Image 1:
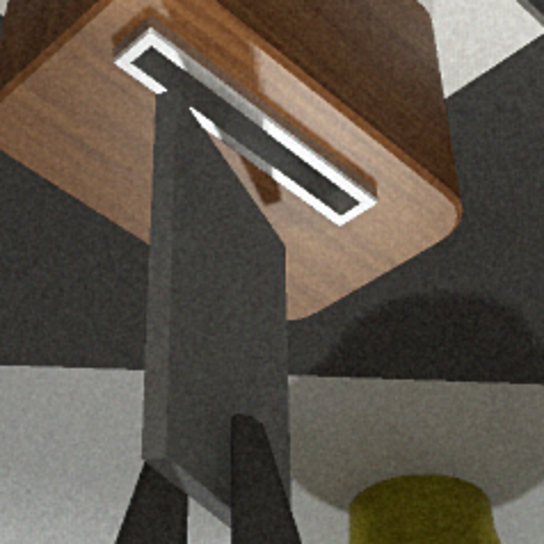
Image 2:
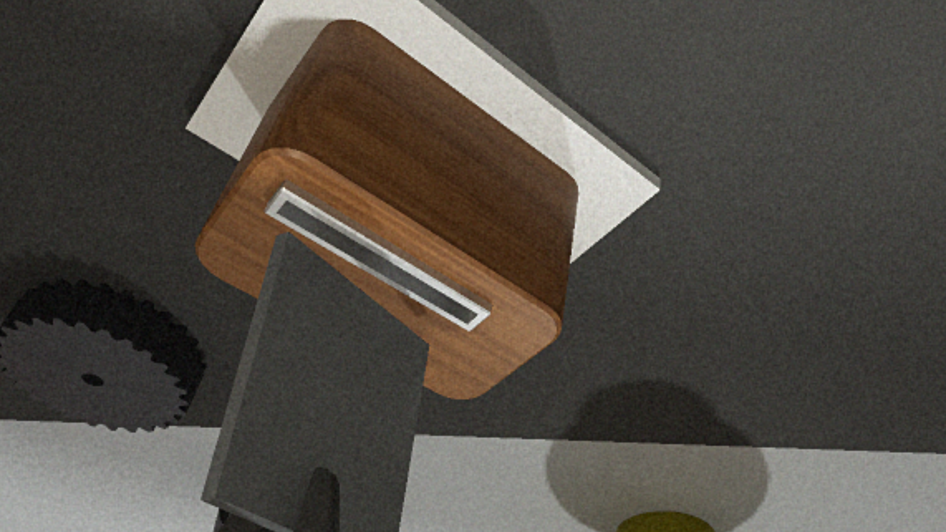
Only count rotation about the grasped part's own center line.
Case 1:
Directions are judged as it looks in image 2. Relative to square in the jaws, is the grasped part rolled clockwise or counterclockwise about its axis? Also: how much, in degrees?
counterclockwise, 24°
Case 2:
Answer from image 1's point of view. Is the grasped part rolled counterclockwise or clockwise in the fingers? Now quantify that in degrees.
counterclockwise, 24°
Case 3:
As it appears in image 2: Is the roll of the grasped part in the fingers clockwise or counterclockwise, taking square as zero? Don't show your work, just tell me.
counterclockwise
